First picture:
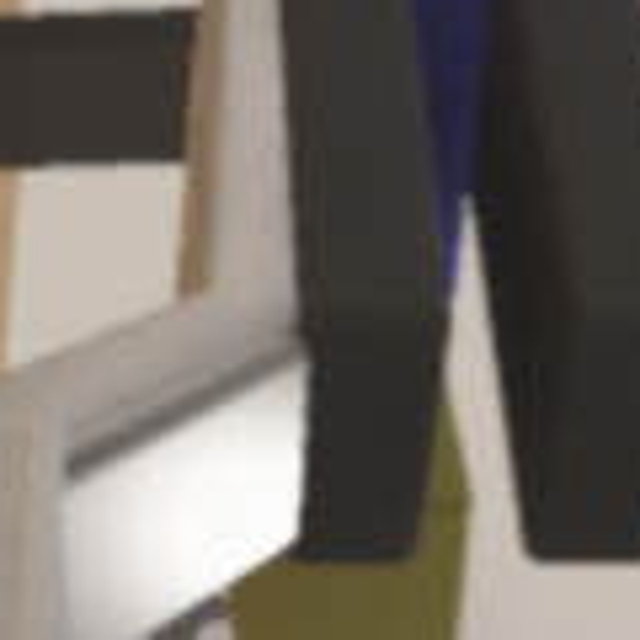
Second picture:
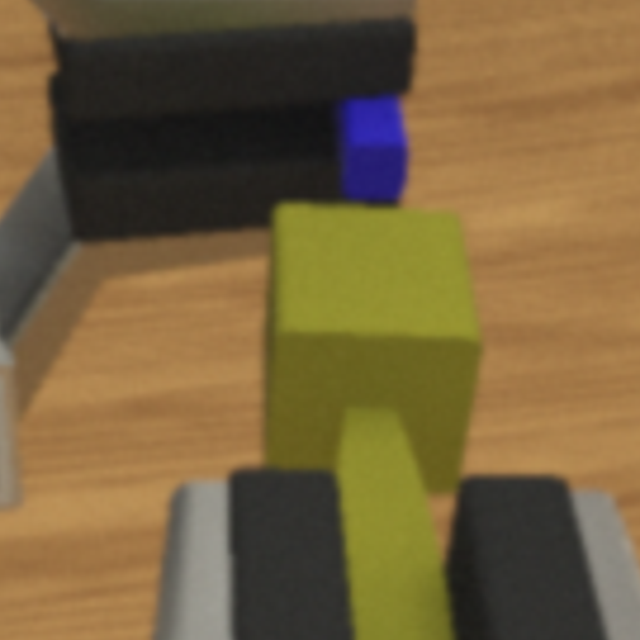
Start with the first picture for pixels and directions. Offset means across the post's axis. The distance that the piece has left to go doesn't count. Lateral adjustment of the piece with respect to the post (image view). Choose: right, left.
Right
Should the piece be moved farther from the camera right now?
Yes
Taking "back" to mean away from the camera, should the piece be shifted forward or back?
back
